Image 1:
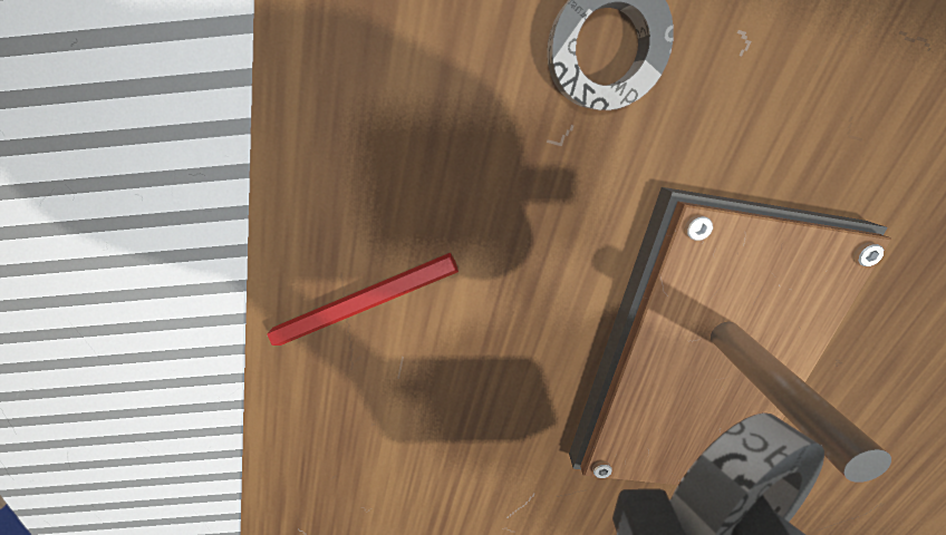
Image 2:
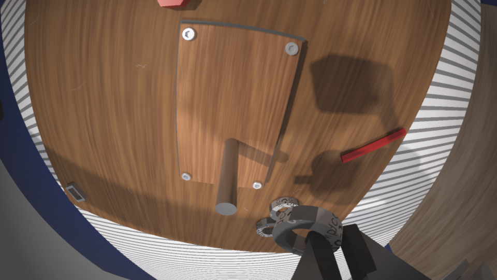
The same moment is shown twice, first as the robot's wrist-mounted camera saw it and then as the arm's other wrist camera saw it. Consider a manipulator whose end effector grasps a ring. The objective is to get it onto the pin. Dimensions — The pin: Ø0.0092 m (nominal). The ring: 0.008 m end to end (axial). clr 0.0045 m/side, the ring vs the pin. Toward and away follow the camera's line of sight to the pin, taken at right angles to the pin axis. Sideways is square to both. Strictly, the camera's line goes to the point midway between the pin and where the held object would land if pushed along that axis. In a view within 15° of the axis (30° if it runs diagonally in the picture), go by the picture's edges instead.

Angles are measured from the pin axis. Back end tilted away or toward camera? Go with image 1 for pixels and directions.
away
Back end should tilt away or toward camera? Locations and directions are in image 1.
toward
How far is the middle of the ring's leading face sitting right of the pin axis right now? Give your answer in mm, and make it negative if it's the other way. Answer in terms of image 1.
-22
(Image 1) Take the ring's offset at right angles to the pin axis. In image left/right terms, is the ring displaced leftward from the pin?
Yes
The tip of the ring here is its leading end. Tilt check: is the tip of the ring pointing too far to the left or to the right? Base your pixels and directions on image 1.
left
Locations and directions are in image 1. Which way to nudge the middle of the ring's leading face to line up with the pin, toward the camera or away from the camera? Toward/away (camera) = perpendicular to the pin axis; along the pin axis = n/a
Away
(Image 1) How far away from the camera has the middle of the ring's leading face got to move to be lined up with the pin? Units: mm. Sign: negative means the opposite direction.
29
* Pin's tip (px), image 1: (867, 466)
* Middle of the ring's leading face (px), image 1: (722, 479)
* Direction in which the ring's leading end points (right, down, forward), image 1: [-0.43, -0.37, 0.82]
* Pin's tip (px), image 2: (225, 209)
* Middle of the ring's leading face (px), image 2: (309, 227)
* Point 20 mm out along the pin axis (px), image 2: (222, 252)
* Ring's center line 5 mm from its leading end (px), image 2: (307, 236)
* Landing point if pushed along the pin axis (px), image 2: (305, 214)
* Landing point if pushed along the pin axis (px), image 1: (700, 447)
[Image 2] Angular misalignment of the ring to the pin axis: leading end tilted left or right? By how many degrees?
24.1° right
